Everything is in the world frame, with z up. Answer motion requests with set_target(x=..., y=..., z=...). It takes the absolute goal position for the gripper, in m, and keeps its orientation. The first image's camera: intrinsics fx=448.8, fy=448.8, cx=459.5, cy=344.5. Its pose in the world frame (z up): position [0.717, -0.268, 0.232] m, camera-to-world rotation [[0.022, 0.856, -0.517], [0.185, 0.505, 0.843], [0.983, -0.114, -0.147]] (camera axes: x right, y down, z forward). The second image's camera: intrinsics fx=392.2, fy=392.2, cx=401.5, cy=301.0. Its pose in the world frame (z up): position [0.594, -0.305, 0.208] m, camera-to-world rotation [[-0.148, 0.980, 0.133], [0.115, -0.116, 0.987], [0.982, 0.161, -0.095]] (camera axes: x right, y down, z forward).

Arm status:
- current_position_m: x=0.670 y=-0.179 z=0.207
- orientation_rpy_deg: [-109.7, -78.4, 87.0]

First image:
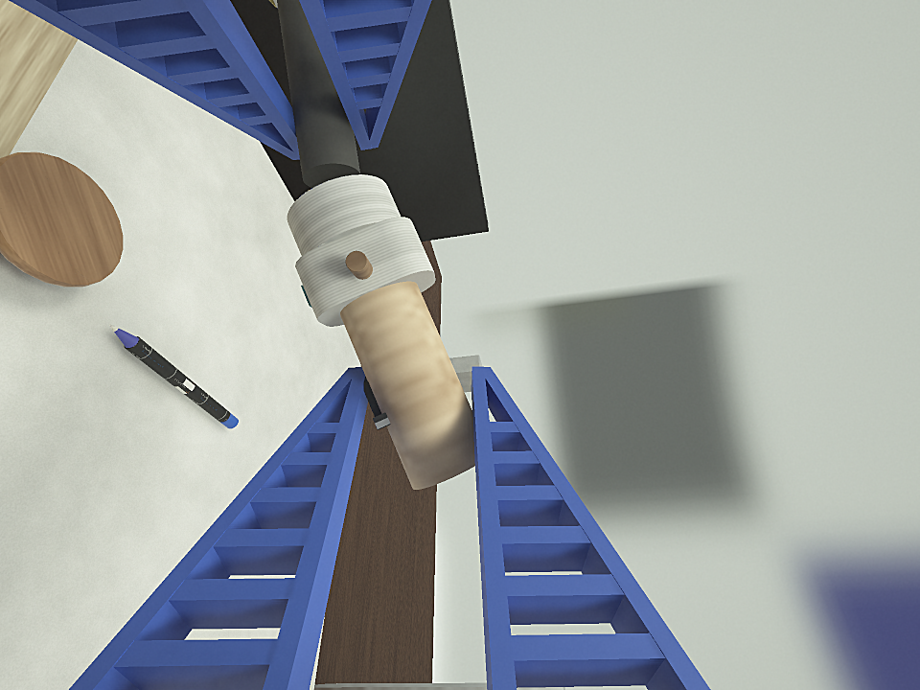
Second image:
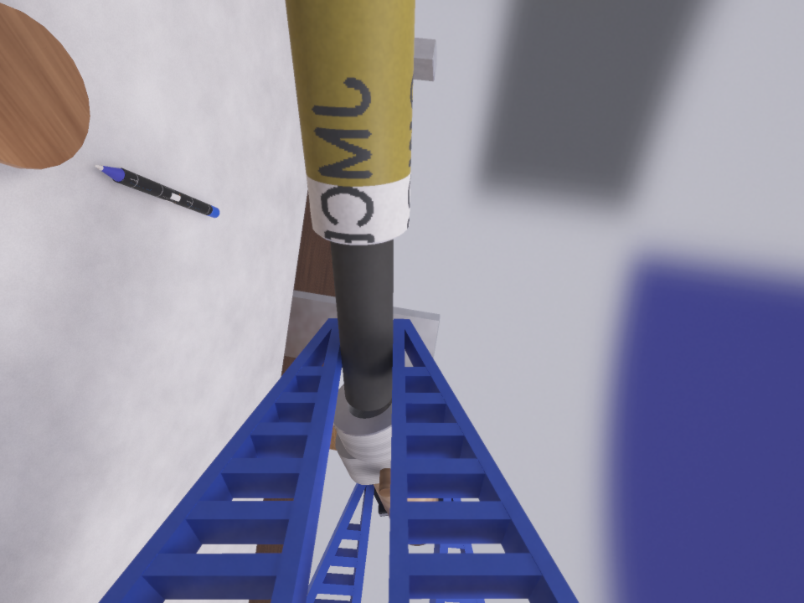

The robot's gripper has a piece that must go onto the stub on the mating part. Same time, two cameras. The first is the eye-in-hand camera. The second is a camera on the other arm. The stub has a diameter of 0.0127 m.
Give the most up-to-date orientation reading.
[-109.7, -78.4, 87.0]
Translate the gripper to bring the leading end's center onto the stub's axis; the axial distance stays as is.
set_target(x=0.671, y=-0.181, z=0.207)
